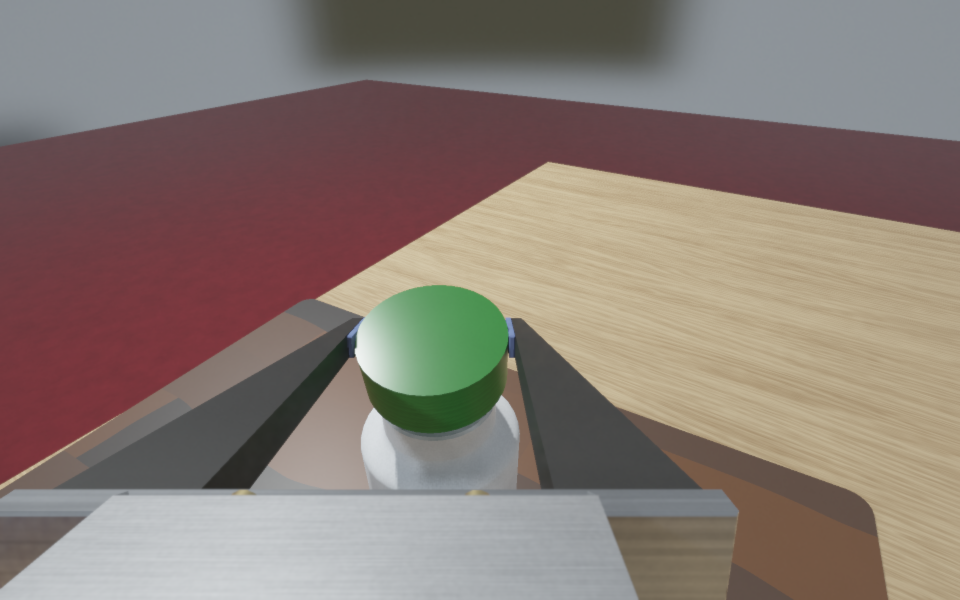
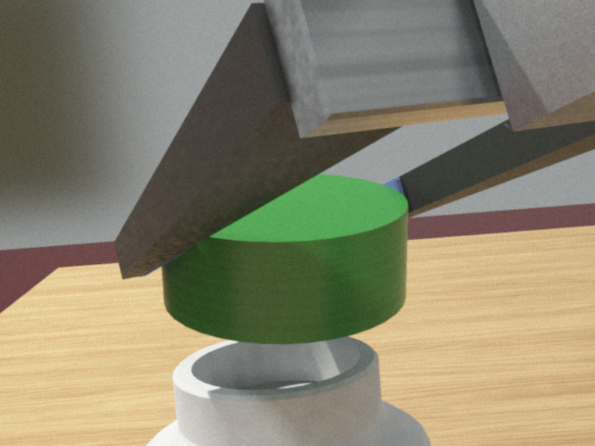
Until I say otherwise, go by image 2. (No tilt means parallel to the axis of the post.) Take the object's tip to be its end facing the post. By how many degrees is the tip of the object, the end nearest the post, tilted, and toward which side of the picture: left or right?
3° to the left
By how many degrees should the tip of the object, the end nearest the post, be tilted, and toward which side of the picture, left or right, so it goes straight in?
3° to the right
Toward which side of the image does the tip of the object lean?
Left
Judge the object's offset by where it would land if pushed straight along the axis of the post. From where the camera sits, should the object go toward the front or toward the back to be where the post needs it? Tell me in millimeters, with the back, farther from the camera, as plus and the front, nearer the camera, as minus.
+5 mm
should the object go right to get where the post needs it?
no
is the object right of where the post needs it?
yes
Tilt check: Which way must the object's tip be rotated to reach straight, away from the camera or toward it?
The tip must be rotated 8° toward the camera.
